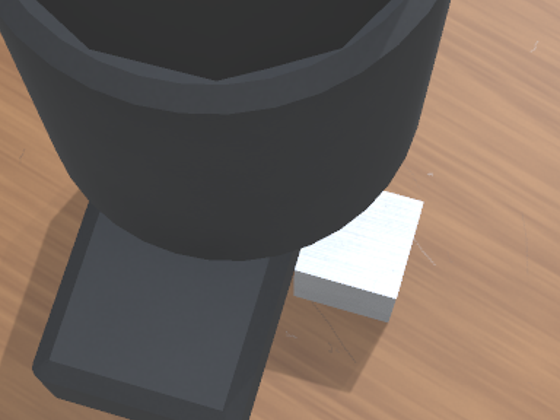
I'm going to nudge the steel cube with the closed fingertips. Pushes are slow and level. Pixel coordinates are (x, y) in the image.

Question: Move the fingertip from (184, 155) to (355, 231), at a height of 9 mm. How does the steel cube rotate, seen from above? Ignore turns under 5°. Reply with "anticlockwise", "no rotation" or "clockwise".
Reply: clockwise
